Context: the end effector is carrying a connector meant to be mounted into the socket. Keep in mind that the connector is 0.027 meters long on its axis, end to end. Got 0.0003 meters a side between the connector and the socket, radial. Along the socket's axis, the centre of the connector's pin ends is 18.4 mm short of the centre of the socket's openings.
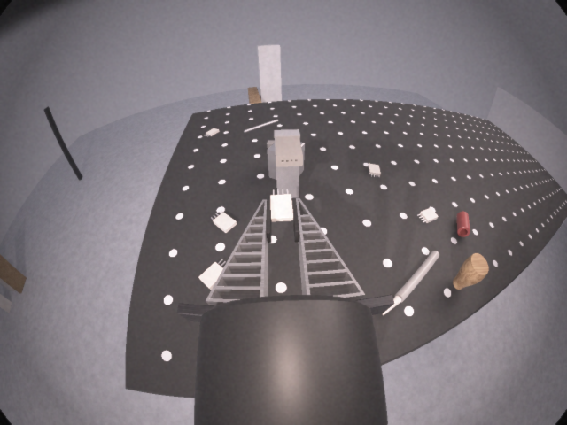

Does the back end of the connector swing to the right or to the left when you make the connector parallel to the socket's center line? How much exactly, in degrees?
left, 1 degree
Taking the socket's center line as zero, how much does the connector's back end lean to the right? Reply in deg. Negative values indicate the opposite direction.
+1
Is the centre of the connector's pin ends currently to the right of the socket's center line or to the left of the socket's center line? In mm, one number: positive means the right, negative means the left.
-8.4
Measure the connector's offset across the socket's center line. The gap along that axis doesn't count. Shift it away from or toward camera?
Toward
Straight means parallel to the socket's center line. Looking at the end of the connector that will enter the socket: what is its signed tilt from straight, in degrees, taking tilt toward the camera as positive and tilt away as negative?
7°
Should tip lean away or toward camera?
away
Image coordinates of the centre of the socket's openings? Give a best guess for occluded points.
[289, 161]
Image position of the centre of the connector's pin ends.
[280, 189]
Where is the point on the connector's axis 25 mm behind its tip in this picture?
[282, 216]
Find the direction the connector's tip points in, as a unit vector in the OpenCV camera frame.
[-0.06, -0.80, 0.59]
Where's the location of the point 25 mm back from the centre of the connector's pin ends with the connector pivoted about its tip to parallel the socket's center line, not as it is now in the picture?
[281, 214]
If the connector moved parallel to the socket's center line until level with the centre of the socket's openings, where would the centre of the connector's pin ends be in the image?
[279, 175]
